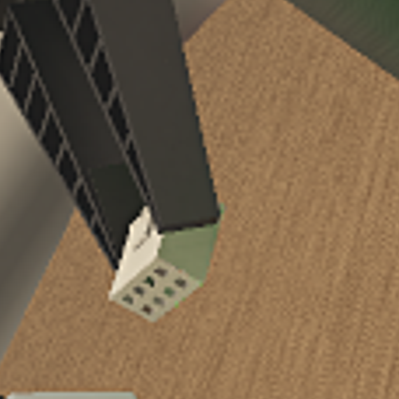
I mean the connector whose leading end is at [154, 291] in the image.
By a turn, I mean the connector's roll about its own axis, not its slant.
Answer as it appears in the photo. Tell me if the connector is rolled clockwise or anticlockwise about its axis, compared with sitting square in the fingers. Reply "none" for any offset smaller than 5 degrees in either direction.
clockwise
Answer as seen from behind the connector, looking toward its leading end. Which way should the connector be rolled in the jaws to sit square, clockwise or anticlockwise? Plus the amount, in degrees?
clockwise, 13 degrees
